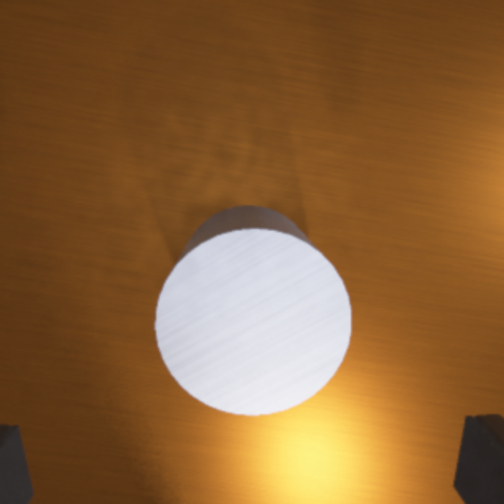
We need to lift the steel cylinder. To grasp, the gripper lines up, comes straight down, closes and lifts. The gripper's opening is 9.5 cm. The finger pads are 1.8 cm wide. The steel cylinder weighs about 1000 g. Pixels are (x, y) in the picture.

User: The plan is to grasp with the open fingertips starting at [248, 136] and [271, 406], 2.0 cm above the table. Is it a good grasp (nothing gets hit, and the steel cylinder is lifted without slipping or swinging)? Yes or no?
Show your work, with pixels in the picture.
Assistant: Way in: clear.
The fingers overlap it by 4.4 cm from their tips.
Width at the pads: 5.0 cm
Once gripped, the pads press on it head-on.
Weight: about 1000 g
Center of mass: [250, 296], 0.4 cm horizontally from the middle of where it's gripped
The pads can hold that.
Answer: Yes
